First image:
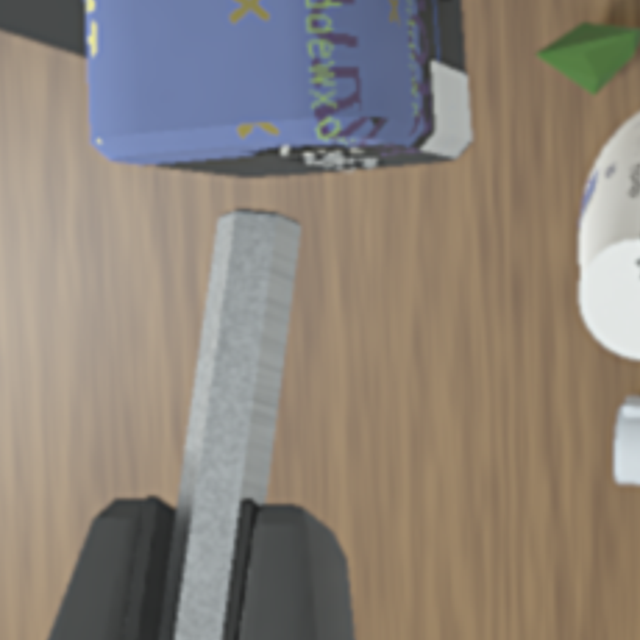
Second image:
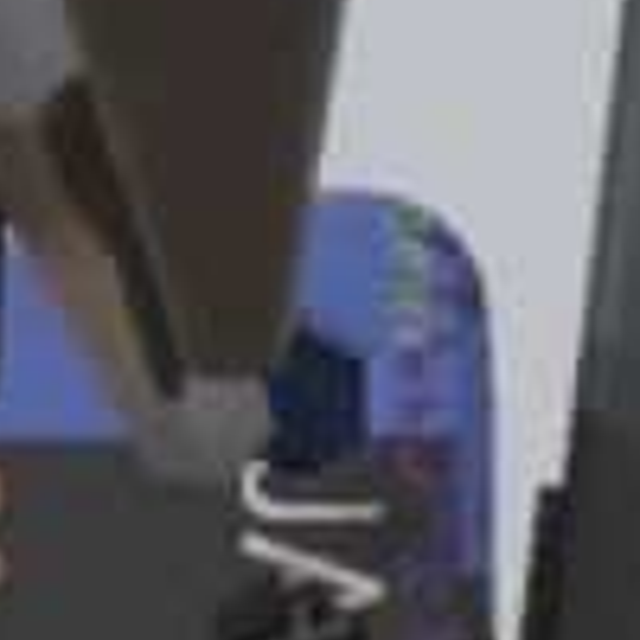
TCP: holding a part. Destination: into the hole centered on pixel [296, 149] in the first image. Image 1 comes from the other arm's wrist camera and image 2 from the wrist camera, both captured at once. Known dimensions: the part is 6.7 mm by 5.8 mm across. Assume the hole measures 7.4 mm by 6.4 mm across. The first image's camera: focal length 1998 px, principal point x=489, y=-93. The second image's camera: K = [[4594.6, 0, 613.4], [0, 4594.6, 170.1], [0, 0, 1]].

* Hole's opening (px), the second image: x=297, y=400

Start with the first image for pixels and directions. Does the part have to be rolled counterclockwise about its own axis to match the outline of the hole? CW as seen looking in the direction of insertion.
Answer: No

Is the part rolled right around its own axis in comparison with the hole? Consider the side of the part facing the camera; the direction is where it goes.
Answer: No
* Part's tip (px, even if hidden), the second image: x=204, y=422
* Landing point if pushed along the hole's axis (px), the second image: x=212, y=439
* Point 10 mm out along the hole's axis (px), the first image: x=303, y=276
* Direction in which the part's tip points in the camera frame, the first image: [0.09, -0.92, 0.37]

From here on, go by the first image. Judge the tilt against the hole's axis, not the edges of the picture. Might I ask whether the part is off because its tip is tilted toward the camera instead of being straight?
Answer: No

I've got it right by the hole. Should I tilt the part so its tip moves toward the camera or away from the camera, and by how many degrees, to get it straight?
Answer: Tip toward the camera, 10.2°
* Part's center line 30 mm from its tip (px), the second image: x=55, y=135

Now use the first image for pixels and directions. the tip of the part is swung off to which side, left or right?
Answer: right
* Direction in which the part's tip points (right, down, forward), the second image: [0.11, 0.41, 0.90]
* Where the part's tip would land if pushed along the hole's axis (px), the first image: x=257, y=154
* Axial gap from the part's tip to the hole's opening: 5.0 mm

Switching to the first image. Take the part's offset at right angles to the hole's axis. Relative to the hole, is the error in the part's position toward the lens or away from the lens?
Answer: Away from the lens

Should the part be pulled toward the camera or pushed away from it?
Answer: pulled
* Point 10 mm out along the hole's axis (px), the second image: x=285, y=363
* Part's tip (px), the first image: x=260, y=217
